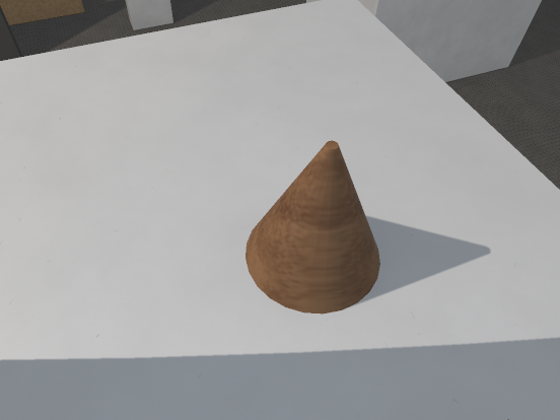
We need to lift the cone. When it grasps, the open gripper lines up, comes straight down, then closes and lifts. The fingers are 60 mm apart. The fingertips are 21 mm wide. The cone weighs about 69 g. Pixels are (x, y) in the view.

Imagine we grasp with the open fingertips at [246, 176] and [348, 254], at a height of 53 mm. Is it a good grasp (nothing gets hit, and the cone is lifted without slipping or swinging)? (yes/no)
no
